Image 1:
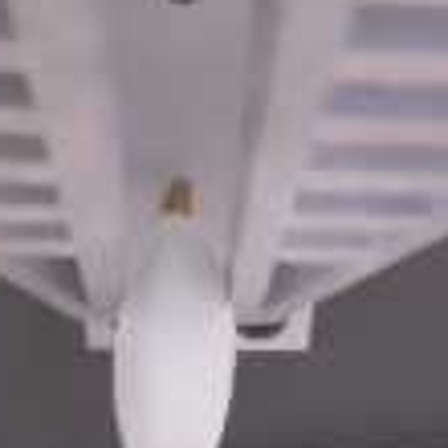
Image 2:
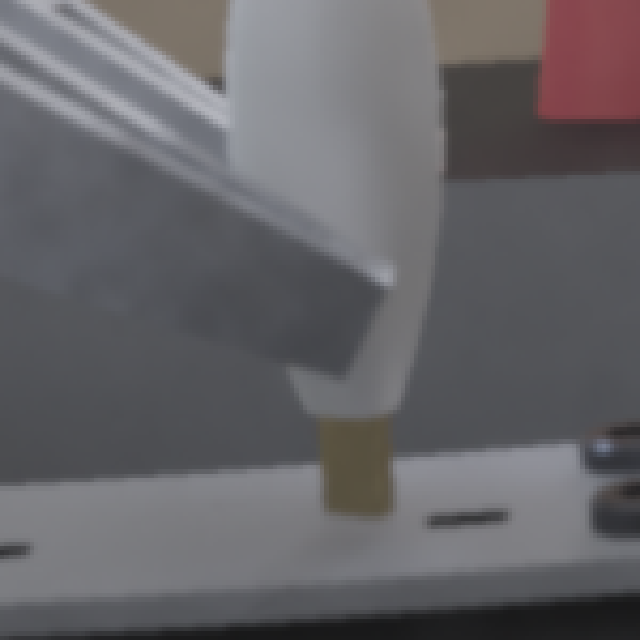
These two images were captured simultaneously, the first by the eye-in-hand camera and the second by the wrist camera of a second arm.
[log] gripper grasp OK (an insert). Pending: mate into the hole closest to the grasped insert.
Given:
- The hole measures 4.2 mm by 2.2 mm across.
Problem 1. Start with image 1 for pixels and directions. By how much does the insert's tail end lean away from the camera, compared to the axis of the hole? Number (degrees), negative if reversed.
2
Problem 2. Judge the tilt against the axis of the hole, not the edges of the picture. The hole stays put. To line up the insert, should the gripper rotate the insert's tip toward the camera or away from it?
Rotate the tip 2° away from the camera.
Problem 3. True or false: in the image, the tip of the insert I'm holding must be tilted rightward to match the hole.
False
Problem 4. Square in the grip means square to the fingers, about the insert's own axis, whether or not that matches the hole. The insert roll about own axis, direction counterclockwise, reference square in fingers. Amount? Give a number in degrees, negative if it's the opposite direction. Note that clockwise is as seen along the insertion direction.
-27
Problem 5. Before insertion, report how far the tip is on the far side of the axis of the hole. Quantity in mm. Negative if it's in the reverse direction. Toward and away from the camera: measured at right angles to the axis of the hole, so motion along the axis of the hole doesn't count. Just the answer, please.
-6
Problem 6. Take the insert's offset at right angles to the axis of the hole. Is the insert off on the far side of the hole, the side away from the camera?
No
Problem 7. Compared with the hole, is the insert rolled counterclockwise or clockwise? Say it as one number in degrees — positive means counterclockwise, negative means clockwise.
-27
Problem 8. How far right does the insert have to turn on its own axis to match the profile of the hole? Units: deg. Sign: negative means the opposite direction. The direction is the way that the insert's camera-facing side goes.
-27
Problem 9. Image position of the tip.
(176, 192)
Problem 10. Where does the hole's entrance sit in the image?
(177, 235)
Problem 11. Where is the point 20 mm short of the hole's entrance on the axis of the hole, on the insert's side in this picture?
(181, 383)
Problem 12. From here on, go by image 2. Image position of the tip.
(359, 512)
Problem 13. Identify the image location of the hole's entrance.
(467, 518)
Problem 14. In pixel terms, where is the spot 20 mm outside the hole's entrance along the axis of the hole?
(430, 139)
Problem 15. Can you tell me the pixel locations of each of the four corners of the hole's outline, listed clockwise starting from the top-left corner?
(427, 516), (506, 509), (507, 521), (426, 527)
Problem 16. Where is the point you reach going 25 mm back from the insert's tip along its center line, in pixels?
(330, 33)
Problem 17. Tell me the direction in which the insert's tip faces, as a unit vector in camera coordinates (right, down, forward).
[0.04, 1.00, 0.09]
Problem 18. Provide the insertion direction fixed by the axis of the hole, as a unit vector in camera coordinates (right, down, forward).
[0.08, 0.99, 0.07]
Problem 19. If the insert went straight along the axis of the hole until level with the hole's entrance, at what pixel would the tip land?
(361, 528)
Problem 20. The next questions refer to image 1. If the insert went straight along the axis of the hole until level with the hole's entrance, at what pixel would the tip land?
(176, 186)
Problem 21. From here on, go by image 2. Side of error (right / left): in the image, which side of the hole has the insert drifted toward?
Left
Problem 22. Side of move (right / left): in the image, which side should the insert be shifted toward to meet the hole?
Right
